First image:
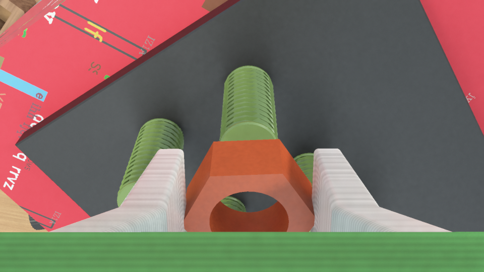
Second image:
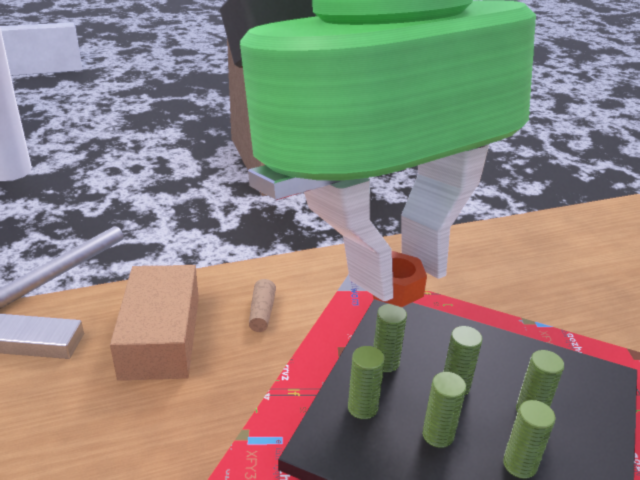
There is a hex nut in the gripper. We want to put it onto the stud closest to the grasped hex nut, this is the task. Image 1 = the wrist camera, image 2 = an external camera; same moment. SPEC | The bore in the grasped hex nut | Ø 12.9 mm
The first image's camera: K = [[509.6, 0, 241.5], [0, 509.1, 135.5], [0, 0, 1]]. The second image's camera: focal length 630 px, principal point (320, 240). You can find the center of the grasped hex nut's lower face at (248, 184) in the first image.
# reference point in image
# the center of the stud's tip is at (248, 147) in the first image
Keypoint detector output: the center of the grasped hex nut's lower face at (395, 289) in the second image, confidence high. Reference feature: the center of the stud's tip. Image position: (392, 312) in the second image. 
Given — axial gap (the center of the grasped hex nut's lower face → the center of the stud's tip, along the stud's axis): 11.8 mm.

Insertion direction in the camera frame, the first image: [0.01, -0.53, 0.85]
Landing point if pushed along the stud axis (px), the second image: (392, 312)
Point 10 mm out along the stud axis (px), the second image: (394, 292)
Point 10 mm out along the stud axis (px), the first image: (248, 177)
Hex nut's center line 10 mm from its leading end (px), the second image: (398, 268)

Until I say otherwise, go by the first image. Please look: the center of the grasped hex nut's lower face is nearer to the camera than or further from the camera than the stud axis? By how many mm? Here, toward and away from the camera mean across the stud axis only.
0.1 mm further
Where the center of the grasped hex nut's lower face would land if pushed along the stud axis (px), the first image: (248, 148)
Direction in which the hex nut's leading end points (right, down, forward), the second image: [-0.04, 0.83, 0.56]
